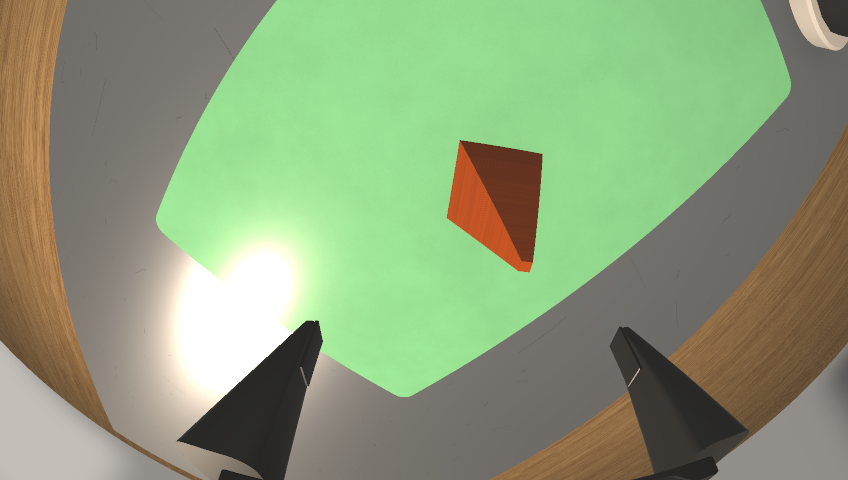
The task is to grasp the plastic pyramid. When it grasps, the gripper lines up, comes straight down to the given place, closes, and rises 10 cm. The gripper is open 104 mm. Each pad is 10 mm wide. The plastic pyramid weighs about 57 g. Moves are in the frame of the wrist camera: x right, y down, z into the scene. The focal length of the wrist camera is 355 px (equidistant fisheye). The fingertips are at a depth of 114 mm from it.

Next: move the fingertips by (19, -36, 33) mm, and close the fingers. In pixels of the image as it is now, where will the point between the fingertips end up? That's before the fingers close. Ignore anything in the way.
(510, 233)

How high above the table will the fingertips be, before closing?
56 mm

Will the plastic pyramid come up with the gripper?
Yes.
